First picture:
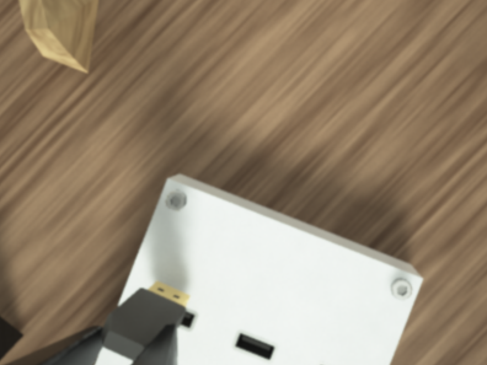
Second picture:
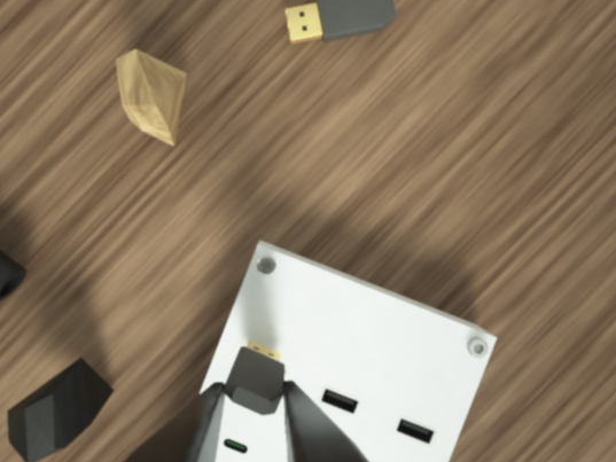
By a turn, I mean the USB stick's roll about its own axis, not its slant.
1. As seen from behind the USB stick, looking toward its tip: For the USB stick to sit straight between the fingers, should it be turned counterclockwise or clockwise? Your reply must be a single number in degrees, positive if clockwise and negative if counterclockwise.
-24
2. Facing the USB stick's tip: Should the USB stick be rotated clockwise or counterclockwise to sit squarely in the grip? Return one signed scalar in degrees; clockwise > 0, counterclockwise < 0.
24
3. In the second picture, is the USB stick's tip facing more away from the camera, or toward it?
away
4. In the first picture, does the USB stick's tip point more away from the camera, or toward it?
away
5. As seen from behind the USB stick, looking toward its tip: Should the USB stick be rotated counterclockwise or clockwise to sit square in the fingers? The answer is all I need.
counterclockwise
